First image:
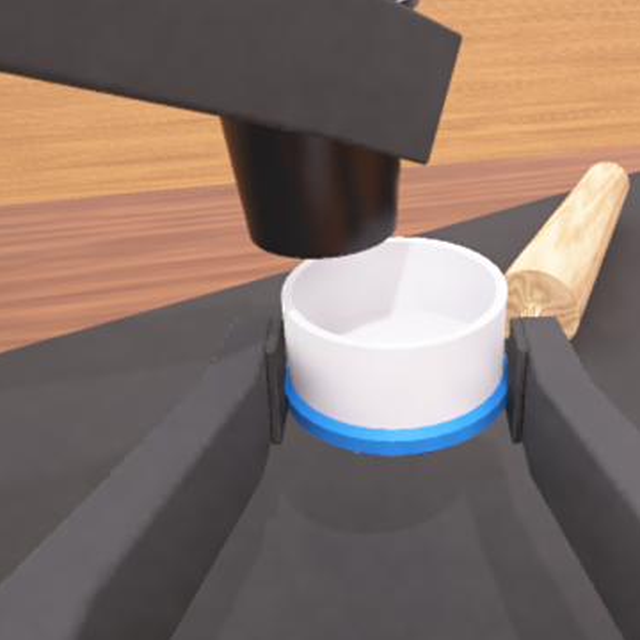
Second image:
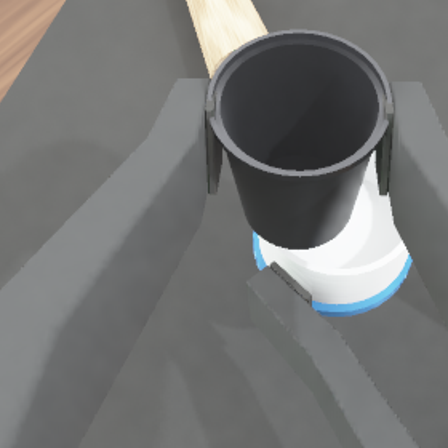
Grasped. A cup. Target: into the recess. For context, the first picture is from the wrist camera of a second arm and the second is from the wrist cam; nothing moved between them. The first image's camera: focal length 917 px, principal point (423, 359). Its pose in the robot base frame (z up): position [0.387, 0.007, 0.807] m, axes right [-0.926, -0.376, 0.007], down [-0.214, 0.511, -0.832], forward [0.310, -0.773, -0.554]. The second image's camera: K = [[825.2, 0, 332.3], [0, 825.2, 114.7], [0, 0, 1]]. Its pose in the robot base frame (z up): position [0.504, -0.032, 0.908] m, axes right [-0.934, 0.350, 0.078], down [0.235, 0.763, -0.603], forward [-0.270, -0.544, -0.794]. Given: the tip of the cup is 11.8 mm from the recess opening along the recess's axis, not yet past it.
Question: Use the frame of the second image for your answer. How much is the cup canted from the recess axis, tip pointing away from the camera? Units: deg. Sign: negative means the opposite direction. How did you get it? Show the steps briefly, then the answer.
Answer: If it were straight, the cup would be seen about 31° from end-on
It's seen about 31° from end-on
Its rear end leans 31 - 31 = 0°
So: 0
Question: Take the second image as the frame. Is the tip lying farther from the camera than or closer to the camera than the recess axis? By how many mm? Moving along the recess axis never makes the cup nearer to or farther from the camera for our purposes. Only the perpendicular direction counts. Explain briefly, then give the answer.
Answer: The second image: tip at (298, 200), recess at (339, 201)
The first image: tip at (323, 226), recess at (394, 287)
Let g be the gap along the axis, d the offset away from the second image's camera, and s the offset to the right in the second image
s ≈ -10.4 mm
In the second image it looks -1.2 mm out along the axis: 0.51 g + 0.86 d + 0.04 s = -1.2
In the first image it looks 11.6 mm out along the axis: 0.87 g + 0.32 d - 0.37 s = 11.6
Solving: g = 11.8 mm, d = -7.9 mm
So: 7.9 mm closer
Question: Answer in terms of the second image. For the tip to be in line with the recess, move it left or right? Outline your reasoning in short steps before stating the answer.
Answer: Tip at (298, 200), recess at (339, 201)
Gap along the axis ≈ 11.8 mm
Pushed straight in, it lands at (296, 223)
Its miss has a component of 39.7 px left
Scale that way ≈ 3.83 px/mm
Offset = 39.7 / 3.83 = 10.4 mm
So: Right
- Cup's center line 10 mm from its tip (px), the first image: (318, 175)
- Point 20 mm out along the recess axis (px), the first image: (391, 189)
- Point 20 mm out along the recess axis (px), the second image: (345, 159)
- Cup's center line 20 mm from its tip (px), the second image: (299, 155)
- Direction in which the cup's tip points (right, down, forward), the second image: [-0.04, 0.59, 0.80]
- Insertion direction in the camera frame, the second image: [-0.07, 0.60, 0.80]
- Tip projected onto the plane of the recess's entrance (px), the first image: (327, 282)
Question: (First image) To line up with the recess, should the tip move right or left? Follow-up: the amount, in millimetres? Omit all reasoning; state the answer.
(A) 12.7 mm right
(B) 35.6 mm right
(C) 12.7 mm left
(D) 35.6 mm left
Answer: A
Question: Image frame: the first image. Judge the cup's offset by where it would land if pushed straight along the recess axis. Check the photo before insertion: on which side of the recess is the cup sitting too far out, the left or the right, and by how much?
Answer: The left, 12.7 mm
